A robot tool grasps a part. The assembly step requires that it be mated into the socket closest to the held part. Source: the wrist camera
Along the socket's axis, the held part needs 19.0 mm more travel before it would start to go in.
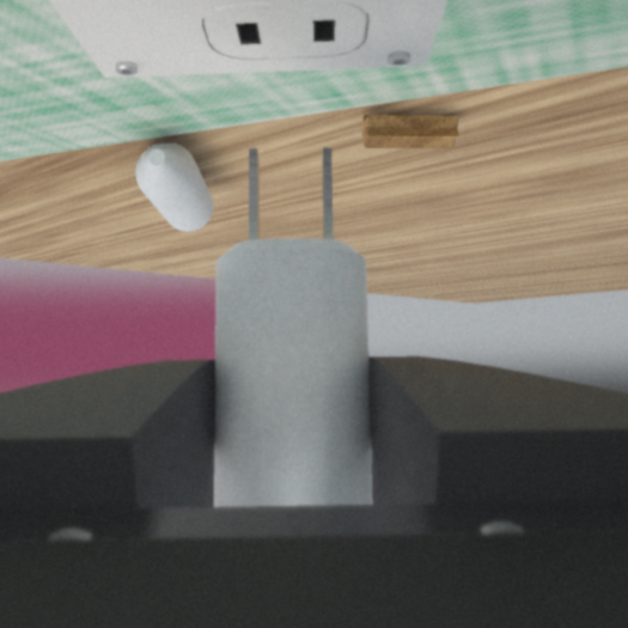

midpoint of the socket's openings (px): [286, 32]
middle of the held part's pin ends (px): [290, 154]
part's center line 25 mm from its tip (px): [291, 292]
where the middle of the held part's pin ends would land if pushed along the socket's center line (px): [288, 46]
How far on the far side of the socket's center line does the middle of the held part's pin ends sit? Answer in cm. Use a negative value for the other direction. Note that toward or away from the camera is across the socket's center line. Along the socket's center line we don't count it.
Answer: 0.6
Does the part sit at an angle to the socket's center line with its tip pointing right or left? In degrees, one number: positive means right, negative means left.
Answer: 1
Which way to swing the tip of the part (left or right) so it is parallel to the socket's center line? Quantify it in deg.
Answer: 1 degree left
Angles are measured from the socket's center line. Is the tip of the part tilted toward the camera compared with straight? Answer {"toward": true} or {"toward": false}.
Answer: {"toward": false}
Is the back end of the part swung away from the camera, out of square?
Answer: No
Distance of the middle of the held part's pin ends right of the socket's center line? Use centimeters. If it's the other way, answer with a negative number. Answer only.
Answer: 0.0
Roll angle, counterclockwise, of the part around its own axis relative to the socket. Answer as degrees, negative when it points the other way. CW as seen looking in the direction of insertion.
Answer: -2
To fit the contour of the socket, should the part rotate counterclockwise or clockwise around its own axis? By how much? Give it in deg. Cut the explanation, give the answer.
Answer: 2 degrees counterclockwise
